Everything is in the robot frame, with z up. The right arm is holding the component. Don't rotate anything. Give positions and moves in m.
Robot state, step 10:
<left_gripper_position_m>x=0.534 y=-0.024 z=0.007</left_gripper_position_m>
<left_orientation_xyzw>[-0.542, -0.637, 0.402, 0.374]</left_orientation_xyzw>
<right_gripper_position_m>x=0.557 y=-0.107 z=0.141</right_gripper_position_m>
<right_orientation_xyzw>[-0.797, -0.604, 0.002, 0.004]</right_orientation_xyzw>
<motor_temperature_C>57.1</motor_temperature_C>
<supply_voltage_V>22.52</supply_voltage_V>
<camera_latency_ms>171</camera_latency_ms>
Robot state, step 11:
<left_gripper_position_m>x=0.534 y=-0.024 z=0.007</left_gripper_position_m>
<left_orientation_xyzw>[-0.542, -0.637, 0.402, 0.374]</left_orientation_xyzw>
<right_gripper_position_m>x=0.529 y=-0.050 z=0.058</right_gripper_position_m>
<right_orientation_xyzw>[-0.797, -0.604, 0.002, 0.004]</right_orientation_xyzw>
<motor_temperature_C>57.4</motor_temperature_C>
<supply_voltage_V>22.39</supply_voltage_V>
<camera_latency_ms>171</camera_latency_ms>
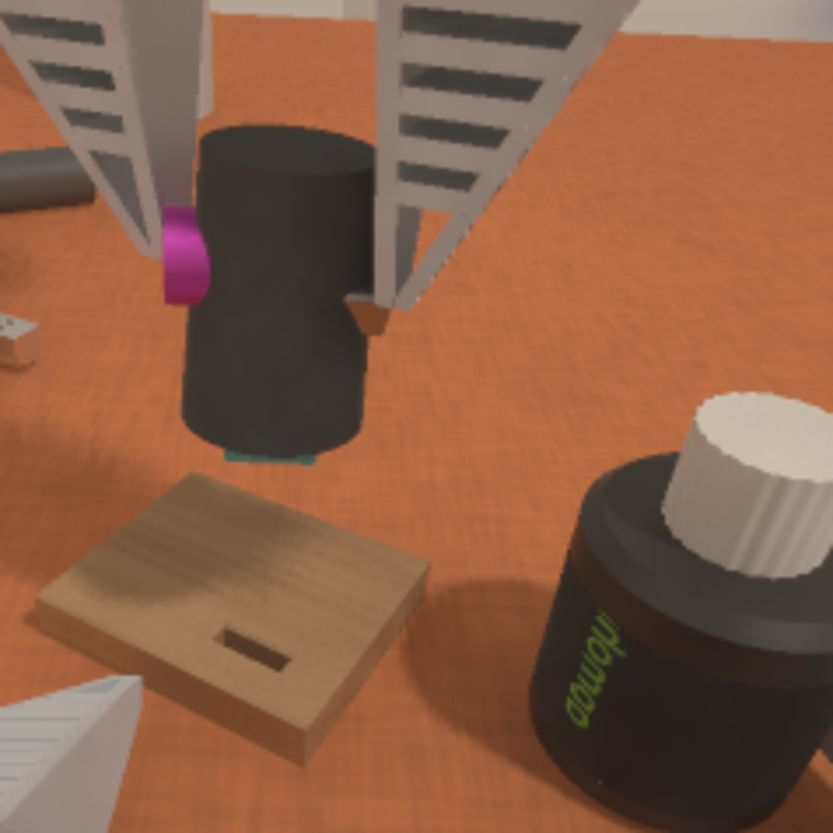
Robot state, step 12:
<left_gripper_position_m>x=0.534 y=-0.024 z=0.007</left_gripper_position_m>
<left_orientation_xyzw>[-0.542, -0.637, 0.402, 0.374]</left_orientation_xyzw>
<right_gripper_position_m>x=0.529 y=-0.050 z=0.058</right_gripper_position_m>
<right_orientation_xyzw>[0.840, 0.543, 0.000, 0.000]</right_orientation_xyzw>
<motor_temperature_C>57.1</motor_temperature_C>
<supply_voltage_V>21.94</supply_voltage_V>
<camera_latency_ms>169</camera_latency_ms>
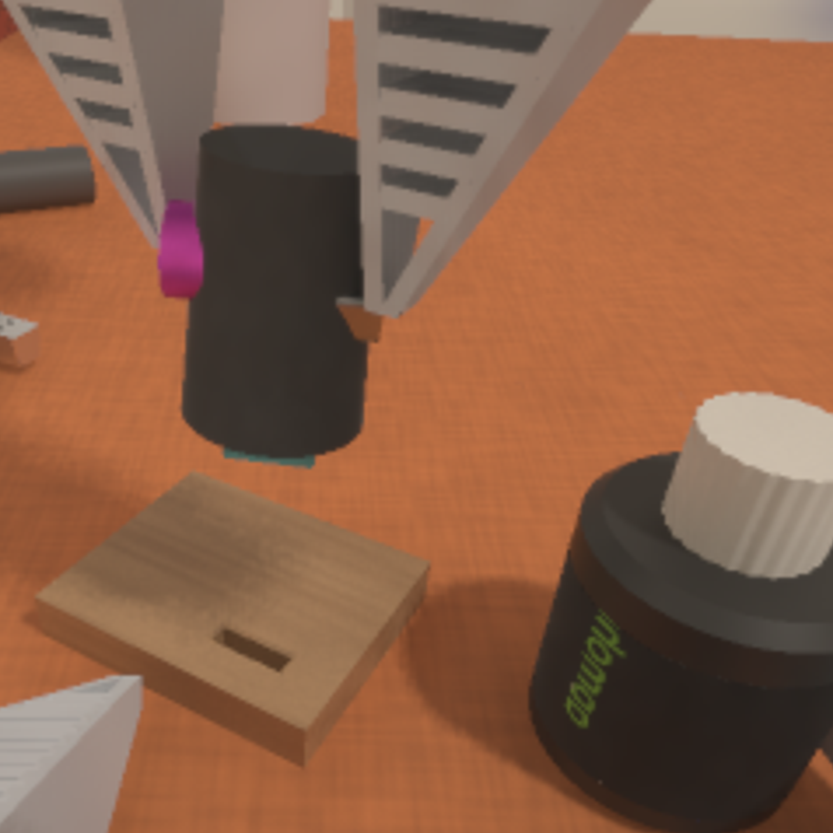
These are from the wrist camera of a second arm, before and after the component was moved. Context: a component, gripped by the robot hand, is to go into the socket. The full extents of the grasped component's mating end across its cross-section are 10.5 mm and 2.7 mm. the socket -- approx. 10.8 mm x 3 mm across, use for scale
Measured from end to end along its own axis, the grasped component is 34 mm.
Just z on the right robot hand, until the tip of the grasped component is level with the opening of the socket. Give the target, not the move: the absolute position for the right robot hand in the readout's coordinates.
x=0.529 y=-0.050 z=0.029

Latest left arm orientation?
[-0.542, -0.637, 0.402, 0.374]

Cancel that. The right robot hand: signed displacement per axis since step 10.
x=-0.028 y=0.057 z=-0.083
